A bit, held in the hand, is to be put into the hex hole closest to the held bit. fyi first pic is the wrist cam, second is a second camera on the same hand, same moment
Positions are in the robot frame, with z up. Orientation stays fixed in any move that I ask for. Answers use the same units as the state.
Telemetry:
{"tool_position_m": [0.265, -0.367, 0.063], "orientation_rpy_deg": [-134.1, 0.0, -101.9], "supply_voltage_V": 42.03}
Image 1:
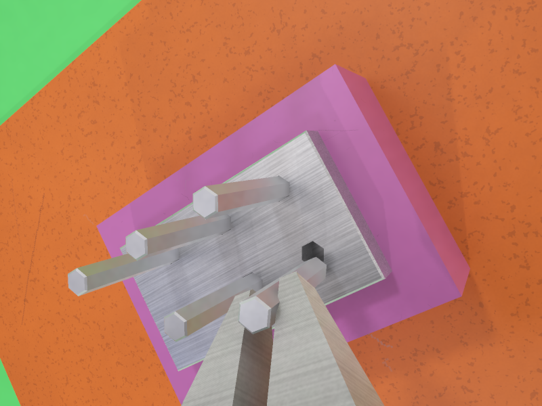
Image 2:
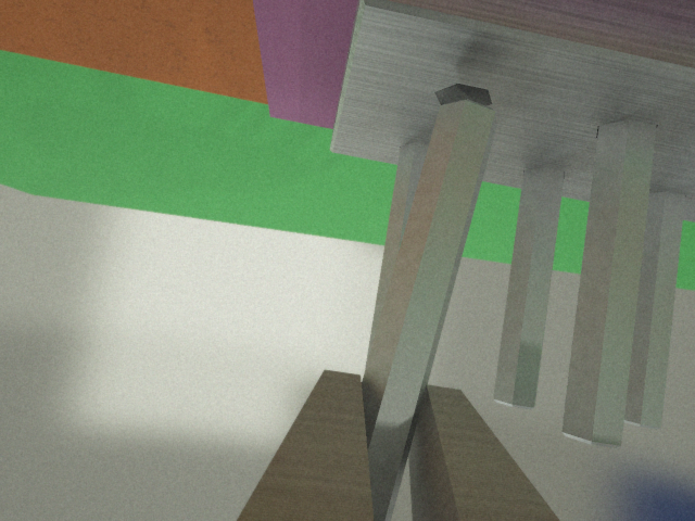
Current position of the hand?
[0.265, -0.367, 0.063]
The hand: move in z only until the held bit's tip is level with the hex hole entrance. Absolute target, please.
[0.265, -0.367, 0.059]
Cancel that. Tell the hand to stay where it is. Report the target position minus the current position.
[0.000, 0.000, 0.000]
